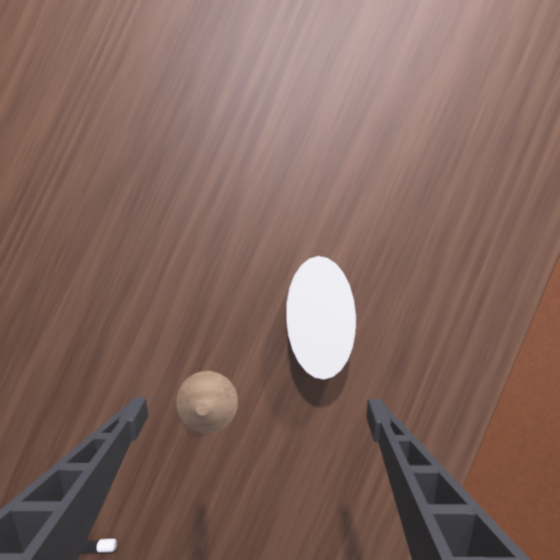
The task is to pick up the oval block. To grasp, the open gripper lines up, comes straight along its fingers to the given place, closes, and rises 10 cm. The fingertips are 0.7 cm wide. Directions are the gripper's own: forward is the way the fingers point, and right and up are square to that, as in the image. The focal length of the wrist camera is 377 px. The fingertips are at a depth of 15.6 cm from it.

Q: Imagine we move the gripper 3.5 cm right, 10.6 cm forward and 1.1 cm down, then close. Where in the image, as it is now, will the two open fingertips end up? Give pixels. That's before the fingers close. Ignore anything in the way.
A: (251, 323) and (383, 324)

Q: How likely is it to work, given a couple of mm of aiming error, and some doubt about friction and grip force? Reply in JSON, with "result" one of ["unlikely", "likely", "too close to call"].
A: {"result": "likely"}

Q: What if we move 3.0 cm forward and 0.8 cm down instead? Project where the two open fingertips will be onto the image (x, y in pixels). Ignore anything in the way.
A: (169, 381) and (352, 382)

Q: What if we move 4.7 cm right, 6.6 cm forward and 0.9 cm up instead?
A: (266, 321) and (425, 322)

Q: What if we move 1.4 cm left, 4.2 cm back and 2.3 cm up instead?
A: (43, 430) and (356, 432)

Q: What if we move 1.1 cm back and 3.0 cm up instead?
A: (128, 357) and (379, 358)
